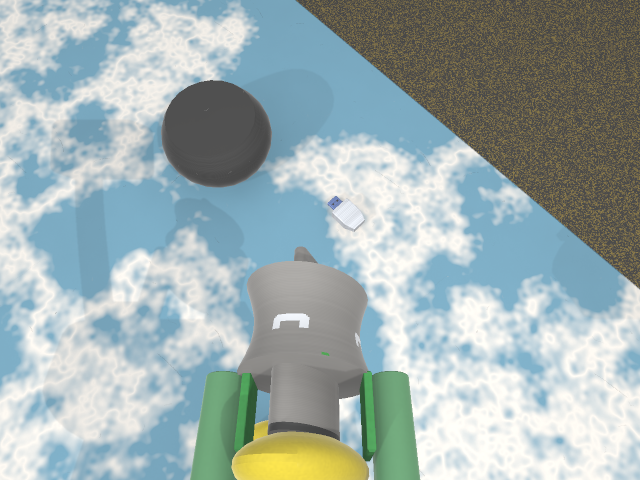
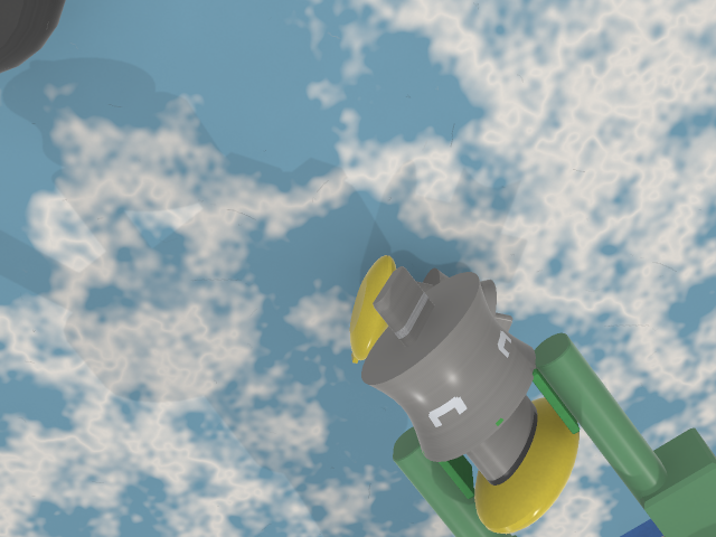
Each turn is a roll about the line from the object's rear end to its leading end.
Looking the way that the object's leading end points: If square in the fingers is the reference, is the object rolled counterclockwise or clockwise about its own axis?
Counterclockwise
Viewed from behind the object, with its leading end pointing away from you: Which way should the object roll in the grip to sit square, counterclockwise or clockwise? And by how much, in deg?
Clockwise, 21.2°
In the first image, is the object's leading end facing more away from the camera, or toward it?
Away
